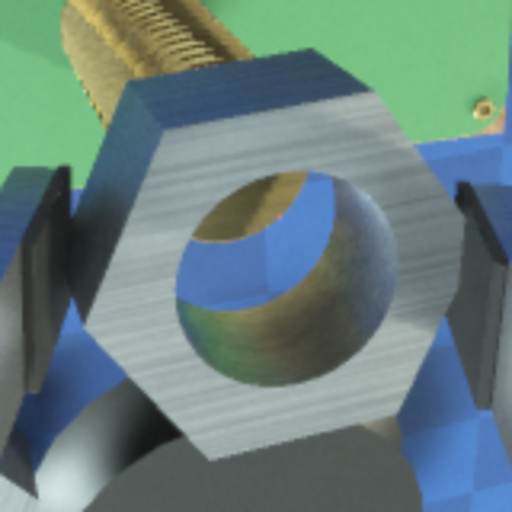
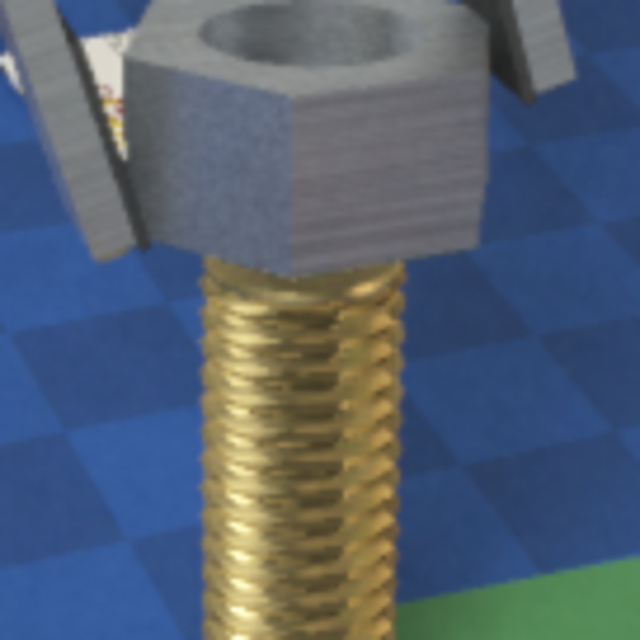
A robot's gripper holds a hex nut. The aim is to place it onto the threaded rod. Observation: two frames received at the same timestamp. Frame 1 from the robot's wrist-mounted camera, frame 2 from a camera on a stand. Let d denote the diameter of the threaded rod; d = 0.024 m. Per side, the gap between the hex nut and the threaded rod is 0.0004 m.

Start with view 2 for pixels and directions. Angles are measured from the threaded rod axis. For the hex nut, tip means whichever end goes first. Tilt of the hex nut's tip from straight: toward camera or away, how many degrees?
Toward, 3°

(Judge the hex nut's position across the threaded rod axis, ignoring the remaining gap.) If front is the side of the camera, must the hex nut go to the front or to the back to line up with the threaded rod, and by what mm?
To the back, 4.2 mm.

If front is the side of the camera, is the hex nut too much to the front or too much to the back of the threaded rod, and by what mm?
Too much to the front, 4.2 mm.

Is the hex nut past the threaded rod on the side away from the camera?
No

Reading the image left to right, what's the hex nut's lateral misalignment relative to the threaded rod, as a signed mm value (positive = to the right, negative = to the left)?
+0.9 mm
